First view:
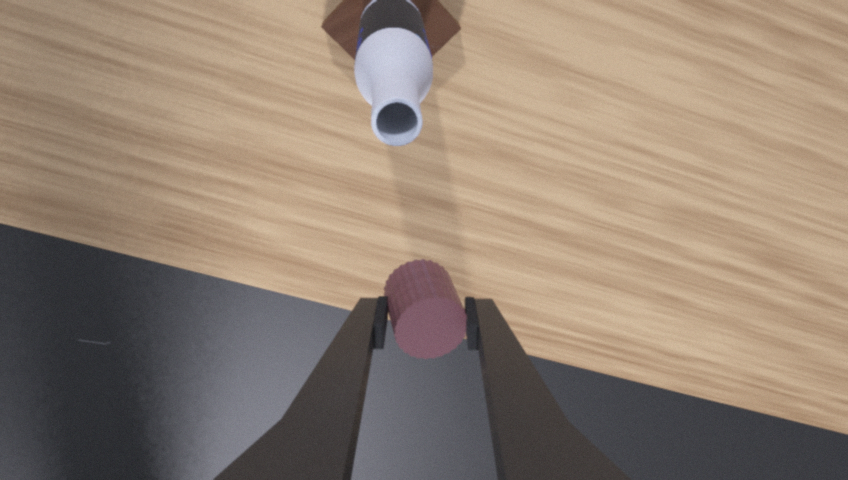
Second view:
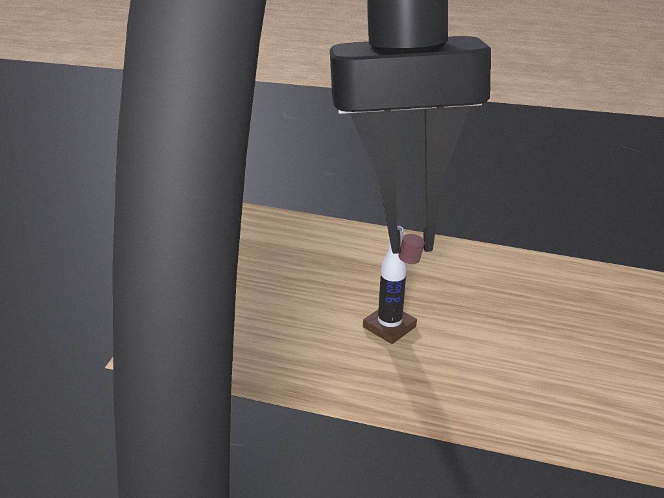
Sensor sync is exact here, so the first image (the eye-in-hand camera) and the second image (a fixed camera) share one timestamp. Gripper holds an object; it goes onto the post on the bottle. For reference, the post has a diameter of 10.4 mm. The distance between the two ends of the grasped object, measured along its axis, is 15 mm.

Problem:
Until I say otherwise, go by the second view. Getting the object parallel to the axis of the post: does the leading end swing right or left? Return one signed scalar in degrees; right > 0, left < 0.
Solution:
8
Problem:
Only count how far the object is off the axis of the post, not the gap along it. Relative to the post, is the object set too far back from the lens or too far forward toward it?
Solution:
Too far forward toward the lens, 38.4 mm.
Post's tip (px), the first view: [396, 122]
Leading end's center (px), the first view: [417, 288]
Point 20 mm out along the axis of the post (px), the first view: [399, 160]
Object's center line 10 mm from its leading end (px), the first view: [426, 314]
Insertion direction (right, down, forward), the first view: [-0.05, -0.49, 0.87]
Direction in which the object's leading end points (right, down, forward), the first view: [-0.20, -0.49, 0.85]
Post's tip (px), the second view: [396, 229]
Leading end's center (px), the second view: [409, 257]
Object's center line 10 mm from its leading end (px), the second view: [412, 246]
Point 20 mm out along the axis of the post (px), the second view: [398, 206]
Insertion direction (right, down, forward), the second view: [-0.02, 0.83, 0.56]
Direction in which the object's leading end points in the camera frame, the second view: [-0.17, 0.81, 0.56]
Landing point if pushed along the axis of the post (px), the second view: [409, 259]
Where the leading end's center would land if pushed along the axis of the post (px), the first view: [417, 285]
